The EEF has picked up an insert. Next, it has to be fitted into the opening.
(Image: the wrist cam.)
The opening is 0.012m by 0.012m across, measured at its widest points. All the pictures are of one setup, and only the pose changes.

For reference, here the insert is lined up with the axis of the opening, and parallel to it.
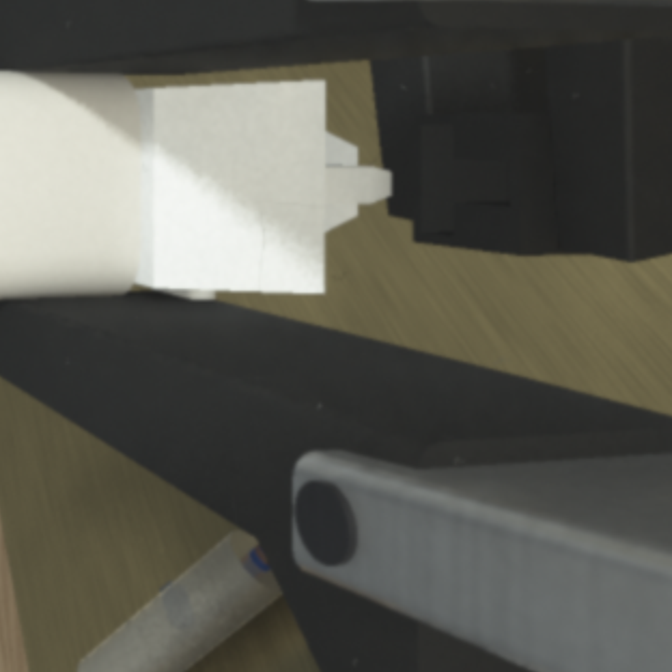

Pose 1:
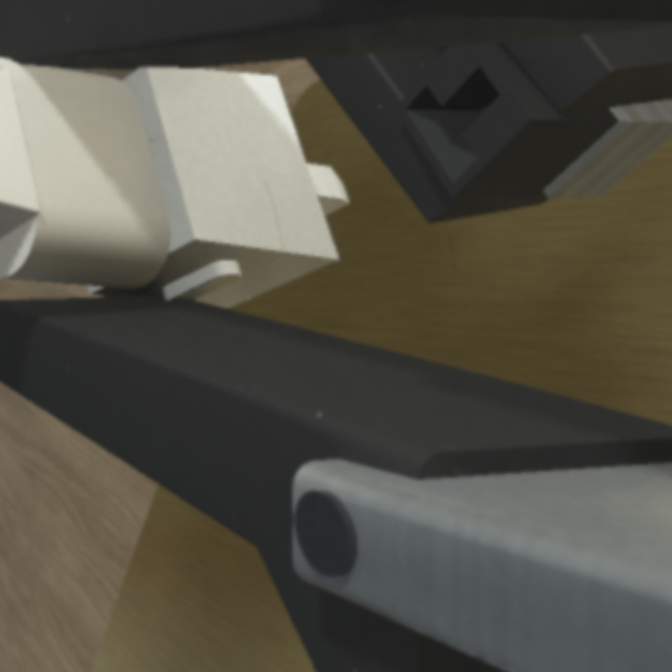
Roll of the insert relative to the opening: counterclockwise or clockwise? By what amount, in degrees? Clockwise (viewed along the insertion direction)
13° clockwise
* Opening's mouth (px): (458, 113)
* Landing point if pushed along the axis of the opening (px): (507, 206)
